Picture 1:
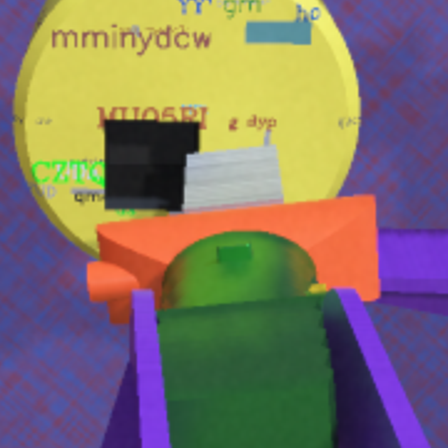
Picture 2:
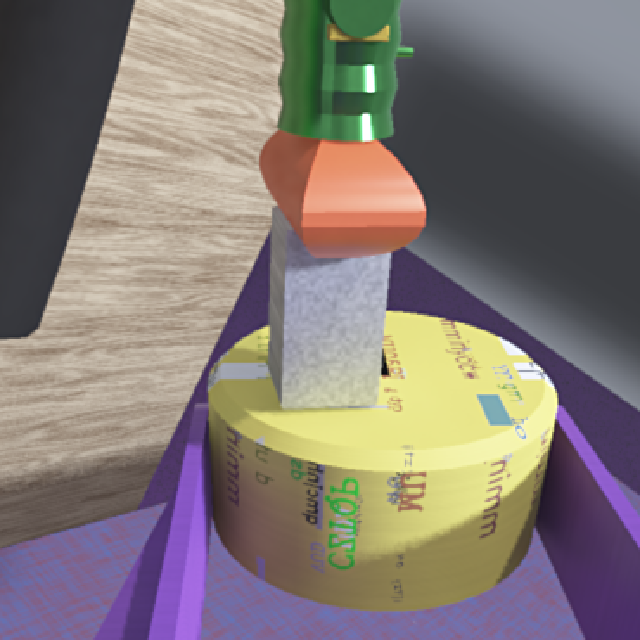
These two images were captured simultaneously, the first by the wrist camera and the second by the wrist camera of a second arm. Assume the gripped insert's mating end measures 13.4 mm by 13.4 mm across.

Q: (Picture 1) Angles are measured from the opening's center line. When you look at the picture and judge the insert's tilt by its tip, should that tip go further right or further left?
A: The tip should go further left.

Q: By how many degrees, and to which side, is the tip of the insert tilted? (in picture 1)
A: 2.5° to the right

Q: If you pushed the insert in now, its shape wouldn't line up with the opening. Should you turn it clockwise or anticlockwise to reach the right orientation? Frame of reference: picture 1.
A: Turn it clockwise.

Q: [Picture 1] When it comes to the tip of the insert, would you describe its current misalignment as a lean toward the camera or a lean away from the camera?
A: Away

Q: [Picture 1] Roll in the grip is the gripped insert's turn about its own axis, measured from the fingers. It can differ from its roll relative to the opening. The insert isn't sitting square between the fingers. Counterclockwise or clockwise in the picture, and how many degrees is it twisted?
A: Counterclockwise, 7.9°

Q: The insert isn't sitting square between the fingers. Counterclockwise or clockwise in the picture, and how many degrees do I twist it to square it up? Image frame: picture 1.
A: Clockwise, 7.9°

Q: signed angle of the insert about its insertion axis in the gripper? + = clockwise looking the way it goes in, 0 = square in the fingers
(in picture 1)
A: -7.9°

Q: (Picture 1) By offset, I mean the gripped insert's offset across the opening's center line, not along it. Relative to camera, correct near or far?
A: Near

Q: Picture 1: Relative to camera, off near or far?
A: Far

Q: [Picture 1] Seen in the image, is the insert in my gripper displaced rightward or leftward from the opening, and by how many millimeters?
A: Rightward, 12.3 mm
